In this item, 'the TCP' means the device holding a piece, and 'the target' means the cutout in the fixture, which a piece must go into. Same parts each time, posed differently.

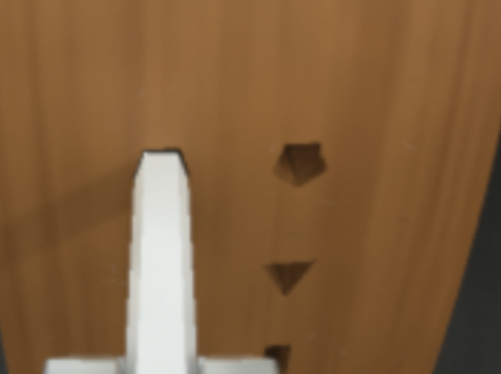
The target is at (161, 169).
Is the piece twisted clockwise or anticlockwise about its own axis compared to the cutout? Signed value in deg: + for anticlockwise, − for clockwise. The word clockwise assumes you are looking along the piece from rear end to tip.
0
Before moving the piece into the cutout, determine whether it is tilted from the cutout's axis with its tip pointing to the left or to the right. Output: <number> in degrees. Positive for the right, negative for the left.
2
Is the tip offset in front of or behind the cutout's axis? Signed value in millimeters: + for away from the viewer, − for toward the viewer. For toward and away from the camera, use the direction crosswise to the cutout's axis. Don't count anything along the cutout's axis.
0
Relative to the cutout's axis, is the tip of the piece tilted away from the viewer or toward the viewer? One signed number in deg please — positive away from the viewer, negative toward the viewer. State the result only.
0

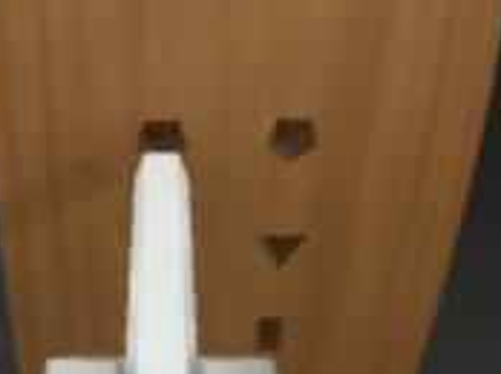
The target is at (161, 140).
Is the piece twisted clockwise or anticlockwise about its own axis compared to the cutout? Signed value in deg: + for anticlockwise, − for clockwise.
0
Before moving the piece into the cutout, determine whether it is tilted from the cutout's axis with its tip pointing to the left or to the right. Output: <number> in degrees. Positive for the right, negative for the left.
0
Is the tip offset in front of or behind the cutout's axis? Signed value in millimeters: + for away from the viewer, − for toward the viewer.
0
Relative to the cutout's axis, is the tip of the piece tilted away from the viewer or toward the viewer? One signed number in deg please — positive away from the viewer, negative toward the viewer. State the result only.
0

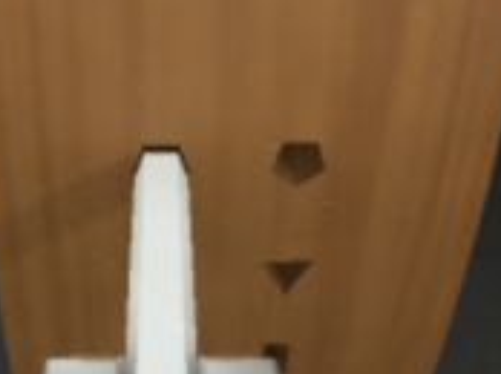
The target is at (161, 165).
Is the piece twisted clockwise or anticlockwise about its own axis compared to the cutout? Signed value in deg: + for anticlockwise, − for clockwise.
0
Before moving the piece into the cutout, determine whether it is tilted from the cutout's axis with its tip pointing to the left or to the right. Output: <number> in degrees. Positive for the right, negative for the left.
0
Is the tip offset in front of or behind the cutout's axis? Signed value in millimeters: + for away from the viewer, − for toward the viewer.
0
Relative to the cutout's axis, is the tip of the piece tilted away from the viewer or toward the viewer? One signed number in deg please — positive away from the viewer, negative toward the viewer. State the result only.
0

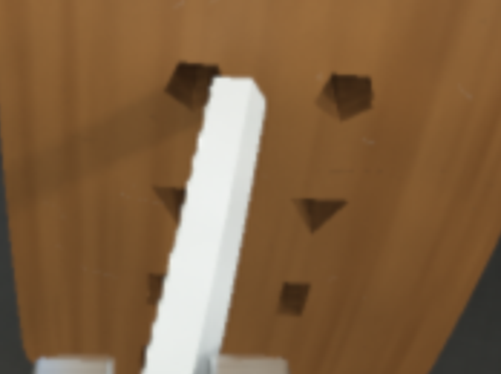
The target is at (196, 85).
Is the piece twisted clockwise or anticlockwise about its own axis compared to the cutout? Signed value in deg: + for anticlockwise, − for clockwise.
11
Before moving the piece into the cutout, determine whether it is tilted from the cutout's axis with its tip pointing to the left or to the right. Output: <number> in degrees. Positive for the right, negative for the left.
9
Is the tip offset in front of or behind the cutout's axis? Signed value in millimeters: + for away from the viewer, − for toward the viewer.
-1
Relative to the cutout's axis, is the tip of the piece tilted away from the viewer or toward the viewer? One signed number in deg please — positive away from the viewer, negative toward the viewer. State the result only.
-17

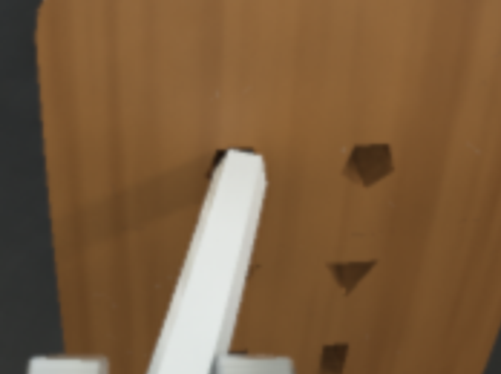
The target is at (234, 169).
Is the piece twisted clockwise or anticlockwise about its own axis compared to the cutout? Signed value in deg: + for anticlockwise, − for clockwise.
-7
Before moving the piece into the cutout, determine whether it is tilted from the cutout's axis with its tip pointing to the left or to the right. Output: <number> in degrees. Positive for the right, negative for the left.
14
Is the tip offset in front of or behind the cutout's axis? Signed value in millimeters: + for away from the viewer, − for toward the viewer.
-1

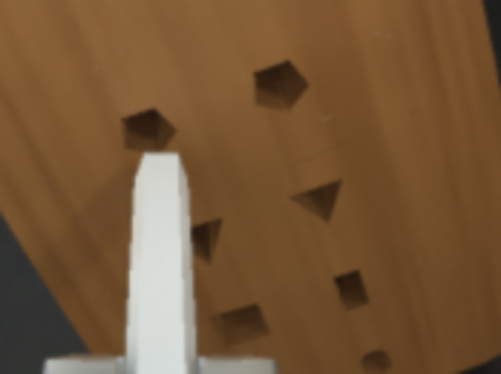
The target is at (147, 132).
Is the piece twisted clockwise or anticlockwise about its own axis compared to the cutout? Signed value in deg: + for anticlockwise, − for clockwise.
-21
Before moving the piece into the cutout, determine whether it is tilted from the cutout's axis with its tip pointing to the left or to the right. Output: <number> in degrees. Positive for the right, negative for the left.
0
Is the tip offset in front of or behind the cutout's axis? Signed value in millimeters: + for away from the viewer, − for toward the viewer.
4
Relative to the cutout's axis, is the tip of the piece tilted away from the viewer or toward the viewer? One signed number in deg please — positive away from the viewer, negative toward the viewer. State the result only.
0

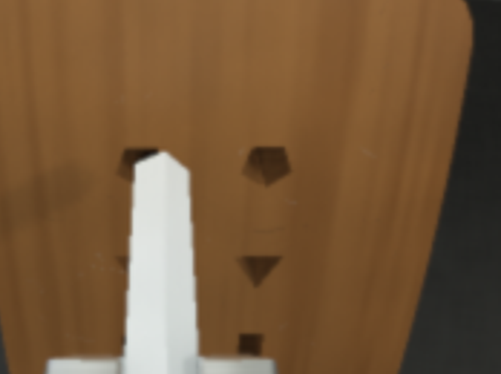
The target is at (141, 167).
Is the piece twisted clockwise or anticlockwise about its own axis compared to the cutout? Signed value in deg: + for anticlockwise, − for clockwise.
27
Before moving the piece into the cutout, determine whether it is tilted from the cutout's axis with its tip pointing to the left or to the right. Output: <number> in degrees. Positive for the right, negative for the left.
0
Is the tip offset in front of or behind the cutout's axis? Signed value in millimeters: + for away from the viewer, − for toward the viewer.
-6
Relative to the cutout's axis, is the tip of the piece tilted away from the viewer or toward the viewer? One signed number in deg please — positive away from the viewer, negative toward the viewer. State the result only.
0

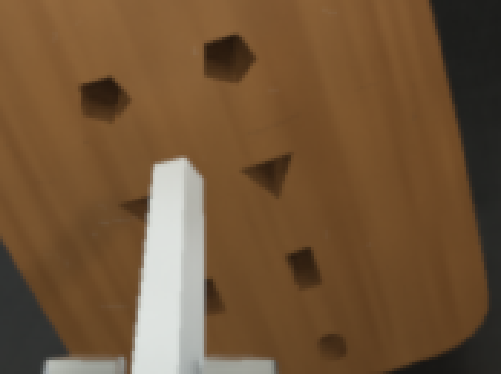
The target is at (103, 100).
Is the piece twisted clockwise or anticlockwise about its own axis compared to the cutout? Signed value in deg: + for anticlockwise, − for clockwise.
-3
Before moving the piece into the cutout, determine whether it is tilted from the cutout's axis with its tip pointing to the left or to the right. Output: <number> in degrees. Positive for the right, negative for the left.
2
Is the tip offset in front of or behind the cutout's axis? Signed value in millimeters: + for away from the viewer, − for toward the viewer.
6
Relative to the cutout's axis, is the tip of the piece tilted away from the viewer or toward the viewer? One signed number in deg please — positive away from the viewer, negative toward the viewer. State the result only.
-1
